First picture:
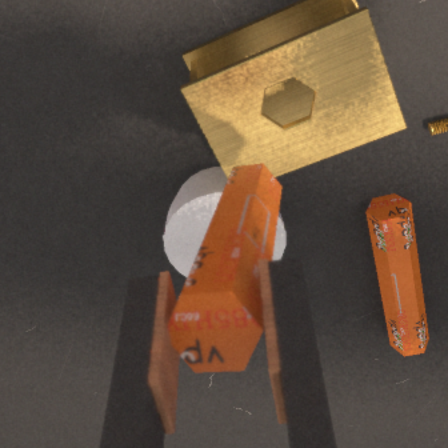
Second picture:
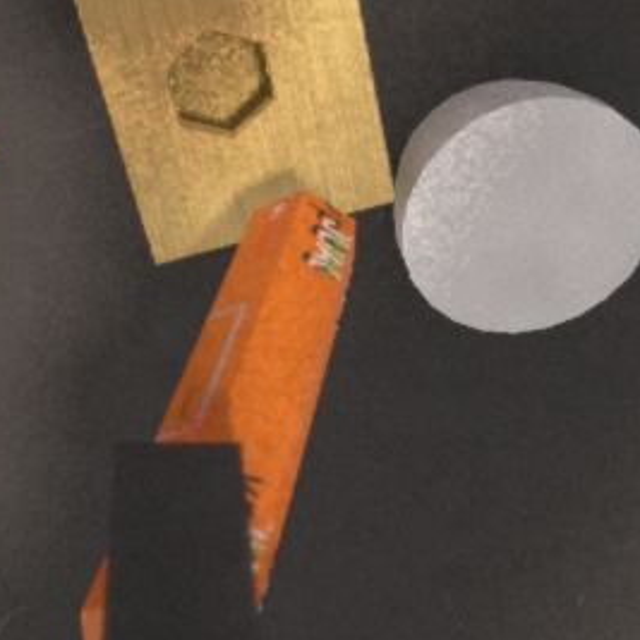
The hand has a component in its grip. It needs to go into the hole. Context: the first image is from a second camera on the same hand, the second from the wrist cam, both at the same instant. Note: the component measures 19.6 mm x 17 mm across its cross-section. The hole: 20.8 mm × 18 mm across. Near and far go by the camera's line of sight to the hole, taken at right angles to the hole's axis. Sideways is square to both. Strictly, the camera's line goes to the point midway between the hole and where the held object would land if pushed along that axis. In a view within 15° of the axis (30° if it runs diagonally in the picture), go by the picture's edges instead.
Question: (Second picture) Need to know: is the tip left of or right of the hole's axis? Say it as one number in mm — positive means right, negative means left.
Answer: 5.0
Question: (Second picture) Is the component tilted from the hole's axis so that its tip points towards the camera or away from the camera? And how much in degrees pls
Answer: 0°
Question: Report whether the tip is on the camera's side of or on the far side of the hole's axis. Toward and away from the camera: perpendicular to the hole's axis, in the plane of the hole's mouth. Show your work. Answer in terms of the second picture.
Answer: The second picture: tip at x=303, y=240, hole at x=221, y=85
The first picture: tip at x=251, y=189, hole at x=288, y=104
Let g be the gap along the axis, d the offset away from the second picture's camera, and s the offset to the right in the second picture
s ≈ 5.0 mm
In the second picture it looks 28.7 mm out along the axis: 0.3 g + 0.95 d - 0.04 s = 28.7
In the first picture it looks 23.6 mm out along the axis: 0.47 g + 0.18 d + 0.86 s = 23.6
Solving: g = 33.5 mm, d = 19.9 mm
Final answer: Far side
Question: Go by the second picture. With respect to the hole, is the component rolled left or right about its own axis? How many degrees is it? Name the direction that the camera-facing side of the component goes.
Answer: Right, 14°
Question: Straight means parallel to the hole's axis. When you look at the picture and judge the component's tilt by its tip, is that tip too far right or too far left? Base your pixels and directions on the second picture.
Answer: The tip is too far right.
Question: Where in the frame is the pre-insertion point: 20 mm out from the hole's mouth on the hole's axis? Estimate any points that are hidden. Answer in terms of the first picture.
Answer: x=295, y=132
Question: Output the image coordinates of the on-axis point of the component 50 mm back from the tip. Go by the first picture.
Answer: x=235, y=250
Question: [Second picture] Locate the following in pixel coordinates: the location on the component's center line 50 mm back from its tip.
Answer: x=238, y=425
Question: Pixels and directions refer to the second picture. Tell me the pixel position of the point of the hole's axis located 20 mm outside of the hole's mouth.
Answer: x=231, y=120
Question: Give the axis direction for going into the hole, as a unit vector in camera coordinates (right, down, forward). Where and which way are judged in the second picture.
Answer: [0.00, -0.50, 0.86]
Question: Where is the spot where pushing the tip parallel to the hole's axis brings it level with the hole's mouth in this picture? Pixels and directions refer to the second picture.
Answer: x=277, y=170
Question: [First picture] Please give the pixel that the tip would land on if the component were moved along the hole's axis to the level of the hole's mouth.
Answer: x=245, y=138
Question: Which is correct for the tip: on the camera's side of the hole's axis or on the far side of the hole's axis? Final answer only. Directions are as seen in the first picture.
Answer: Far side
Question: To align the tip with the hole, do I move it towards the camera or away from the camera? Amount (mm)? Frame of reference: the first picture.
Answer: Towards, 10.4 mm
